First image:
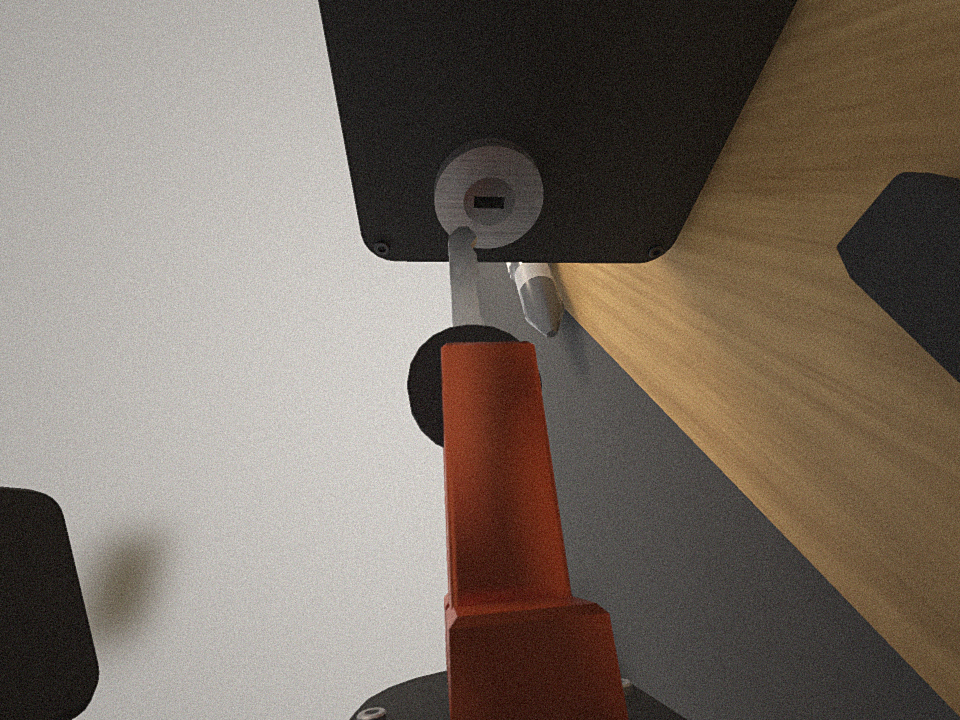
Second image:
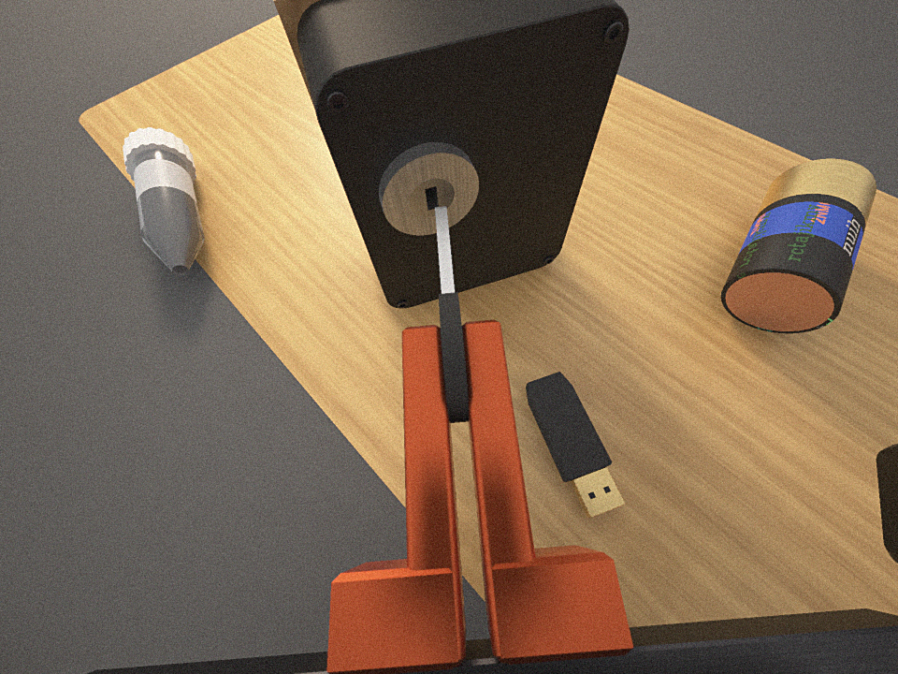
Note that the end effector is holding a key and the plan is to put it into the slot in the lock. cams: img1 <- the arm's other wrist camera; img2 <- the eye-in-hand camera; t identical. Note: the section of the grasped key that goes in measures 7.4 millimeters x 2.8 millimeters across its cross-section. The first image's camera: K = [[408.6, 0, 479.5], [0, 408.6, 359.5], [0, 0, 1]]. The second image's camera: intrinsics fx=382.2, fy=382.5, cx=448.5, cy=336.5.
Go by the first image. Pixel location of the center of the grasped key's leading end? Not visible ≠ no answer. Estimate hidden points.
(463, 230)
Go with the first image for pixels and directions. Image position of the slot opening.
(489, 202)
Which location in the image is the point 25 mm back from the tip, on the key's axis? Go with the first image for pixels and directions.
(469, 320)
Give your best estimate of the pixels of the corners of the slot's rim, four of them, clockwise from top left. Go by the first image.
(474, 196), (505, 196), (503, 208), (473, 208)
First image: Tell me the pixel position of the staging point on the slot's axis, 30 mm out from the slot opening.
(501, 277)
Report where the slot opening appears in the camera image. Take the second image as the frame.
(431, 198)
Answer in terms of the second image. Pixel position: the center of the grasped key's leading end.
(440, 210)
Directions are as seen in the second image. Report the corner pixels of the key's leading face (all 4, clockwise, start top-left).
(435, 207), (446, 206), (446, 212), (435, 213)
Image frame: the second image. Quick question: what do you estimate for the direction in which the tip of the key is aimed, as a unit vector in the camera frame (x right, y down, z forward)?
[-0.07, -0.90, 0.43]
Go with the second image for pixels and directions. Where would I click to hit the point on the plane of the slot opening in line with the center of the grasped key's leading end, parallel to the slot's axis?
(427, 178)
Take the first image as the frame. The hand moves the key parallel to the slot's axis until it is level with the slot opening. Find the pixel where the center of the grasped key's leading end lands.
(461, 203)
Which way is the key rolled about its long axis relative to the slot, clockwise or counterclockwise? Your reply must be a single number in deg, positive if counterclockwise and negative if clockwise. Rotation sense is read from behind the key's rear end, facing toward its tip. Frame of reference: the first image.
-1
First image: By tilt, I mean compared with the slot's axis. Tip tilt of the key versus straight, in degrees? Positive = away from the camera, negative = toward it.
-14°
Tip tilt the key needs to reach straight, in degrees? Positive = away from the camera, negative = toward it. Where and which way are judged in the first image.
+14°
